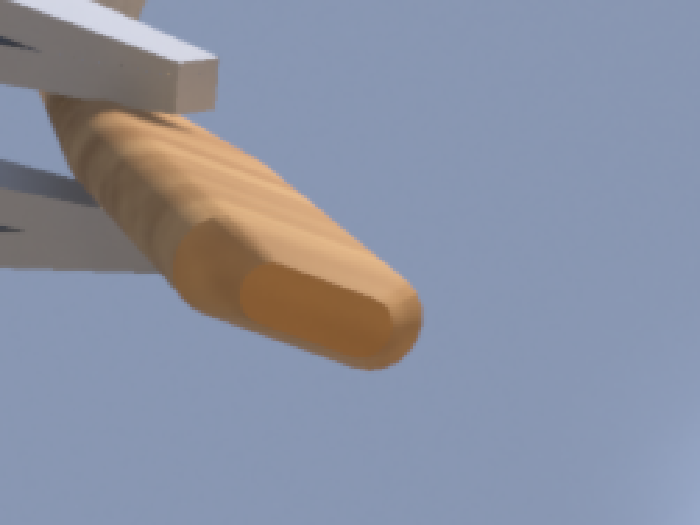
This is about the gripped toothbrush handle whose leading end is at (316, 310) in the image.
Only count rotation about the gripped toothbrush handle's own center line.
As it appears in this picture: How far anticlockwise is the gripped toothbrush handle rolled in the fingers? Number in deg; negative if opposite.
-18
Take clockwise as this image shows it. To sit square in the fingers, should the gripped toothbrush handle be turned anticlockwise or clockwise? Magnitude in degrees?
18 degrees anticlockwise
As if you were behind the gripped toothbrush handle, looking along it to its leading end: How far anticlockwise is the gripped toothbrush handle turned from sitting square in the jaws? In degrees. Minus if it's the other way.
+18
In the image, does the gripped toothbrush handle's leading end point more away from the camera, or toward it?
Toward
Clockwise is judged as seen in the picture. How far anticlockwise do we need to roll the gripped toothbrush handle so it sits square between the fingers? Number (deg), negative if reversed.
+18
